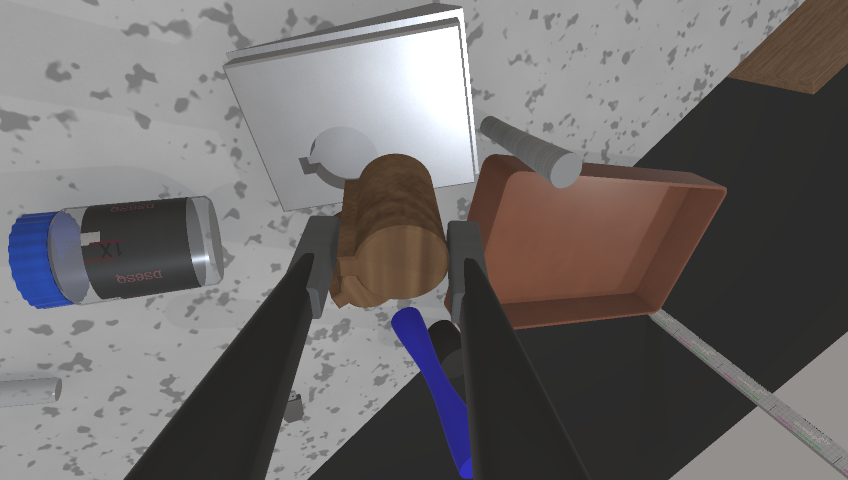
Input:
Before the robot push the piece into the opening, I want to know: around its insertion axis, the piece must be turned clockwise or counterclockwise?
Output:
Counterclockwise
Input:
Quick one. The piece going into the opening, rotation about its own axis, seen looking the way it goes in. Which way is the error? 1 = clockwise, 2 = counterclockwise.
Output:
1
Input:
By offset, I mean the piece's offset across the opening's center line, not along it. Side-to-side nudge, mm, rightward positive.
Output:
-24.8 mm
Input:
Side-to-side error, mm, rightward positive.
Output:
24.8 mm
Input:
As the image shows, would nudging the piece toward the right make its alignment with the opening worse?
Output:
Yes
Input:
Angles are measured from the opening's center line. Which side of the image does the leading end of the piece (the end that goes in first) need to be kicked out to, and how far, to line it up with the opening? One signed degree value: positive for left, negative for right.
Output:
-5°
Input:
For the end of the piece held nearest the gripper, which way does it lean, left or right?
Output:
right
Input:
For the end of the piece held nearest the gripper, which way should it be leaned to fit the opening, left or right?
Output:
left
